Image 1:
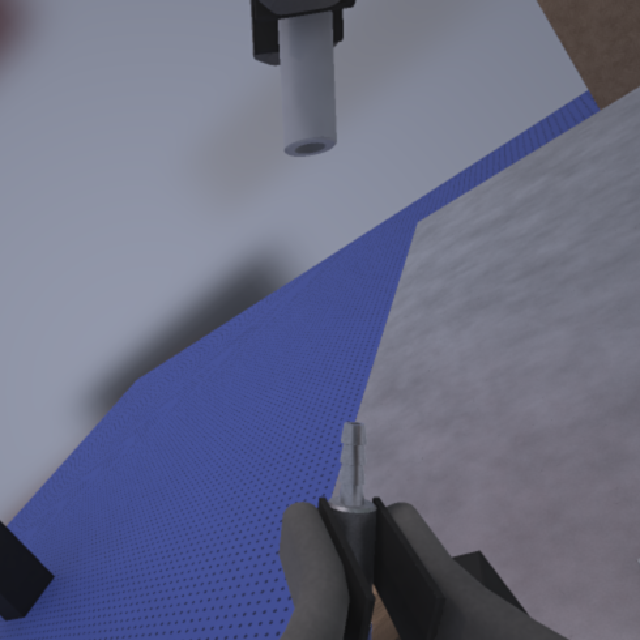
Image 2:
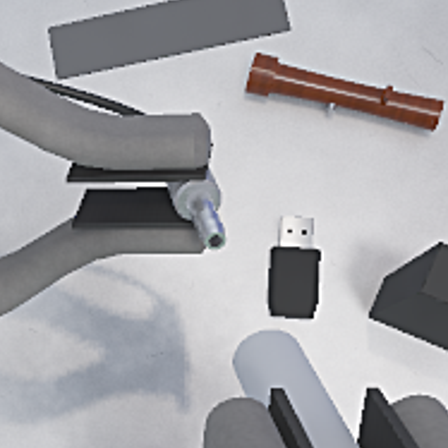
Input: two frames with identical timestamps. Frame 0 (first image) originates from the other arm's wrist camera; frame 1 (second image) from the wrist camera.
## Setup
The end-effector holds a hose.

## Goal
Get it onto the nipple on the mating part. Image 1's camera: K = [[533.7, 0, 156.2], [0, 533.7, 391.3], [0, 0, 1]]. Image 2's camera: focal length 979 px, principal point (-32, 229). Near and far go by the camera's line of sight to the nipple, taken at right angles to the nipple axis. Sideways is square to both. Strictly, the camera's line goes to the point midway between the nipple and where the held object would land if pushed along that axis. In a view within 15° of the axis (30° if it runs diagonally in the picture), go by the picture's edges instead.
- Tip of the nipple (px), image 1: (354, 423)
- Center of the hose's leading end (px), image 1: (310, 148)
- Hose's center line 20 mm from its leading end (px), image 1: (305, 34)
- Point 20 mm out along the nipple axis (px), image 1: (358, 323)
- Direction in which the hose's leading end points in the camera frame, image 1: [0.07, 0.99, 0.09]
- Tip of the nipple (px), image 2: (215, 241)
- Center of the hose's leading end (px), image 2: (266, 357)
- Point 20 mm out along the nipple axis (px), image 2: (240, 298)
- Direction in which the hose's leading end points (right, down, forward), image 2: [0.01, -0.41, 0.91]
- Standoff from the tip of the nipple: 52.0 mm
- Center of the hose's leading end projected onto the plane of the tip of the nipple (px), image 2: (194, 189)
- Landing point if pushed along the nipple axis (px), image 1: (301, 426)
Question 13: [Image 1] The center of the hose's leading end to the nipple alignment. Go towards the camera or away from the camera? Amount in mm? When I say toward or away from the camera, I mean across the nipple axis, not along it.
Away, 6.6 mm
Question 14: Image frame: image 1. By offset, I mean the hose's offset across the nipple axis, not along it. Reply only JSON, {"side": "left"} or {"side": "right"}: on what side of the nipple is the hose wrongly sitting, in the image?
{"side": "left"}
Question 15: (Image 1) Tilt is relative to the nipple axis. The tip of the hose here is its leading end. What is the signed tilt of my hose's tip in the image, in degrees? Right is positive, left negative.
4.2°
